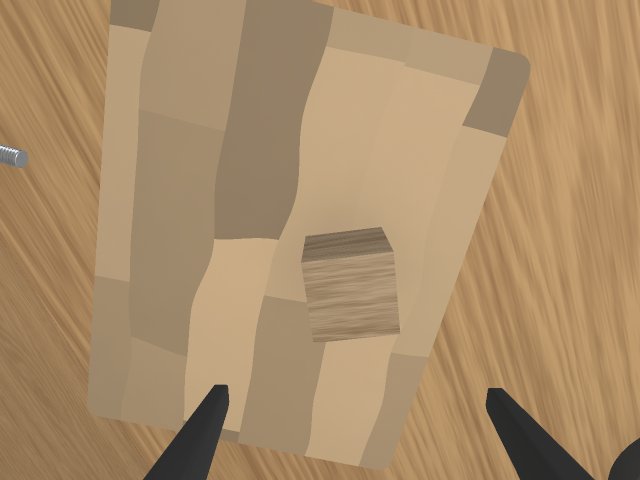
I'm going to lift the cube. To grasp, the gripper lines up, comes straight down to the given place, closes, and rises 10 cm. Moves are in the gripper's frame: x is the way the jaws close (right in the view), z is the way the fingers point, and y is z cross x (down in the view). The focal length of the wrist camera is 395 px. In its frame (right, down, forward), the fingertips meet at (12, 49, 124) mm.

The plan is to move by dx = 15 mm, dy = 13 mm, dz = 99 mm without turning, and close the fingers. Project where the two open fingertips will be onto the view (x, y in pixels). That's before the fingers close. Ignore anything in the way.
(298, 296) and (442, 297)

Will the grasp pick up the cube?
Yes.
